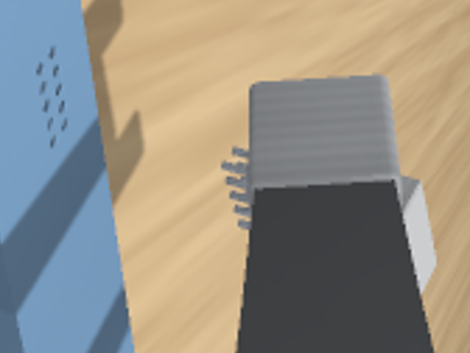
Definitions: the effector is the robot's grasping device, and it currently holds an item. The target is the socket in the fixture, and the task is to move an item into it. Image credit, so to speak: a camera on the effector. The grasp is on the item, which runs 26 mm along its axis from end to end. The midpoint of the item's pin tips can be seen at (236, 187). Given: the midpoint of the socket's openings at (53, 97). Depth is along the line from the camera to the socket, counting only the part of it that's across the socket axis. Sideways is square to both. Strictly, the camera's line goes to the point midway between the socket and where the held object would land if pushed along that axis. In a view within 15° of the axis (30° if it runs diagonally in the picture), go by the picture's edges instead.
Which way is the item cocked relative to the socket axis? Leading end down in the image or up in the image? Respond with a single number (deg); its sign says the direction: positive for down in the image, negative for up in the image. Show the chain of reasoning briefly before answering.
Leading end at (236, 187)
20 mm back along its center line: (374, 228)
If it were straight, that would be at (386, 223)
The difference has a component of 6.7 px down in the image
At about 8.8 px/mm, that's 6.7 / 8.8 = 0.8 mm
Its rear end leans asin(0.8 / 20) = 2° that way, so its leading end points up in the image
Answer: -2
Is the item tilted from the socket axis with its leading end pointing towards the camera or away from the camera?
Away
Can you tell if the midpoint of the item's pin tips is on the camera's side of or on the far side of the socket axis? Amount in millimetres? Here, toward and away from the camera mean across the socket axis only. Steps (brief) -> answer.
Leading end at (236, 187), socket at (53, 97)
Gap along the axis ≈ 11.1 mm
Pushed straight in, it lands at (158, 167)
Its miss has a component of 118.2 px away from the camera
Scale that way ≈ 3.34 px/mm
Offset = 118.2 / 3.34 = 35.4 mm
Answer: Far side, 35.4 mm
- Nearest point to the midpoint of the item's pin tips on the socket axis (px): (148, 119)
